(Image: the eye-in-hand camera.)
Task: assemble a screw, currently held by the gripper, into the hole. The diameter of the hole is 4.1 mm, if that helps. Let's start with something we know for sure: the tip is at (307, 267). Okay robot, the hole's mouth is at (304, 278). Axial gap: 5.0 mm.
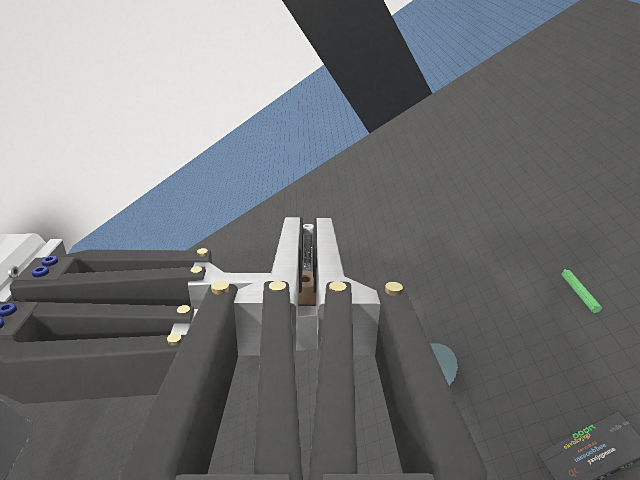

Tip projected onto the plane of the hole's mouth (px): (307, 277)
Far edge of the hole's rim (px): (305, 275)
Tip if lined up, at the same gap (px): (305, 268)
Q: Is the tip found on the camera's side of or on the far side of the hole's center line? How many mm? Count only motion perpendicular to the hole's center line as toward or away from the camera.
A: 0.5 mm to the far side
